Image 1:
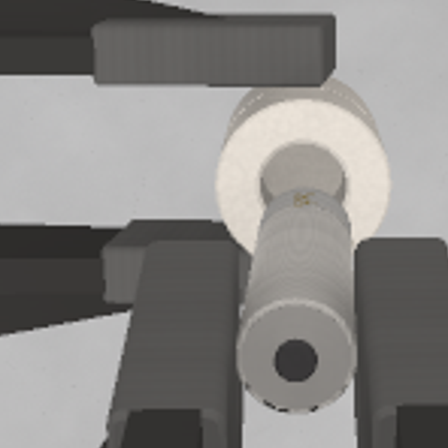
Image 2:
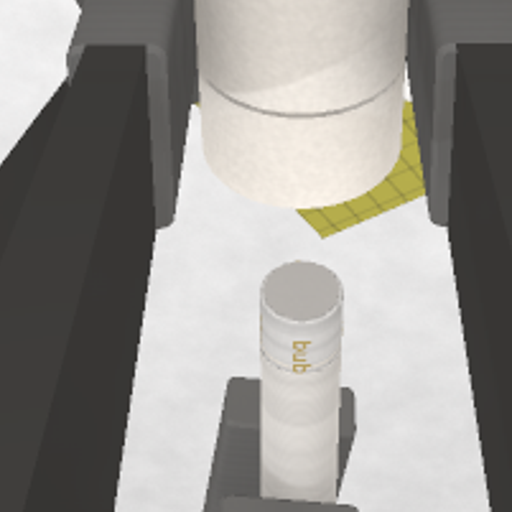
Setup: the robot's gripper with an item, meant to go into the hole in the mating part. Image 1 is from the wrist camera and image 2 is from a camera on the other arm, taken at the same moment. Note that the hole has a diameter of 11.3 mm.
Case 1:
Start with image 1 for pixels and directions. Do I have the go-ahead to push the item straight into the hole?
Yes. It's lined up and straight, so guide it straight in.
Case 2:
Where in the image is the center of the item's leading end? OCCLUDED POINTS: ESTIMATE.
(305,231)
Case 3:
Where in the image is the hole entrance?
(303,186)
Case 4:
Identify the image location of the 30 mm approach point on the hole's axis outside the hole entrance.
(305,242)
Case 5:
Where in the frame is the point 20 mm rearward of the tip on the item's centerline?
(301,280)
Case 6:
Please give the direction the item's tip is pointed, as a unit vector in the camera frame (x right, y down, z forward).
[0.00, -0.25, 0.97]
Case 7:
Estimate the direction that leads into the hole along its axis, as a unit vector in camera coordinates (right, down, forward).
[-0.03, -0.24, 0.97]
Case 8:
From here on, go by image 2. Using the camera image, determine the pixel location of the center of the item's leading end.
(301,289)
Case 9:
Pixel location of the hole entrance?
(301,139)
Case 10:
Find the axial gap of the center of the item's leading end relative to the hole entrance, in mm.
24.5
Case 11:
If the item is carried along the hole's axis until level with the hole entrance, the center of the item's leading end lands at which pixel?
(301,139)
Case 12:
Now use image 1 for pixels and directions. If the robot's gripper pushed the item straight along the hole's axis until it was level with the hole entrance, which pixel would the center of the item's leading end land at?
(303,187)
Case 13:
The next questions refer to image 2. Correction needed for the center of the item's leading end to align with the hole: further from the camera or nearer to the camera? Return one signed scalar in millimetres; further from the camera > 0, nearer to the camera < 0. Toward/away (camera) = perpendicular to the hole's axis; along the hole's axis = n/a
0.0
